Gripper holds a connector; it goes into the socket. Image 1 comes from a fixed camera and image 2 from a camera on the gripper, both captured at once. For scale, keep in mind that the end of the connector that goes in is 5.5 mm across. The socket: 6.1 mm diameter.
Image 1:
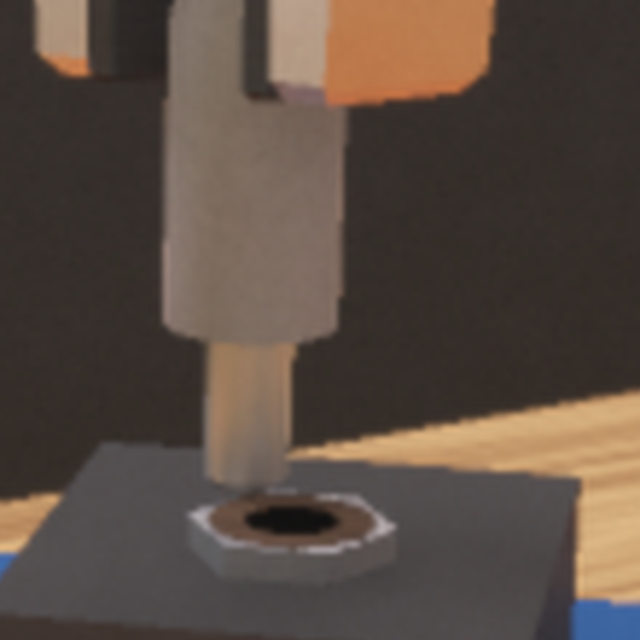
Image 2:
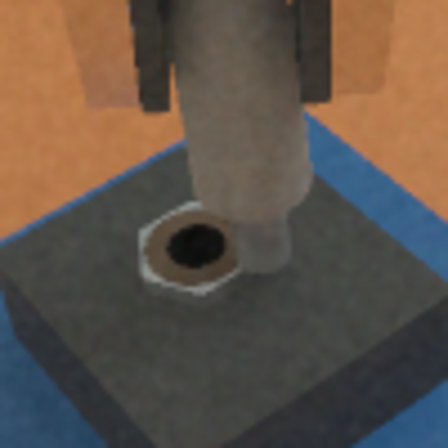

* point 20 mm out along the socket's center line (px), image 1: (299, 209)
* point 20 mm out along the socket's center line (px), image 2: (170, 97)
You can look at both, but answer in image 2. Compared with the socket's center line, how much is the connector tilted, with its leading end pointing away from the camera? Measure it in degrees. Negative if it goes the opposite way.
0
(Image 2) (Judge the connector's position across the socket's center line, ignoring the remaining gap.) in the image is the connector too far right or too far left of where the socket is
too far right
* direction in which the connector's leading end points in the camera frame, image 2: [0.12, 0.81, 0.58]
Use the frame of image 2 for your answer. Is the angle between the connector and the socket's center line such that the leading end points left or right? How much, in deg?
right, 1°
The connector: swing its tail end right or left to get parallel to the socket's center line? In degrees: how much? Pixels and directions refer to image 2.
right, 1°
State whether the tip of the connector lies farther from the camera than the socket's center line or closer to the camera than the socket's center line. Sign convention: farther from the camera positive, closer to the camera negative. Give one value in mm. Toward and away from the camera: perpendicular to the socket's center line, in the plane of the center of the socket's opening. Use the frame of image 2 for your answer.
-3.2
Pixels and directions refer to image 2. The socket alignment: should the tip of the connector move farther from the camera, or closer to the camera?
farther
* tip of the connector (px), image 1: (245, 485)
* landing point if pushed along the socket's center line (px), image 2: (264, 259)
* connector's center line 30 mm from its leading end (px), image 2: (229, 21)
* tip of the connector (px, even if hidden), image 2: (264, 258)
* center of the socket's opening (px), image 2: (196, 246)
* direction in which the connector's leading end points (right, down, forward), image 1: [-0.01, 0.95, 0.33]
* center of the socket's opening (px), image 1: (291, 521)
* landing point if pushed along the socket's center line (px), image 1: (245, 487)
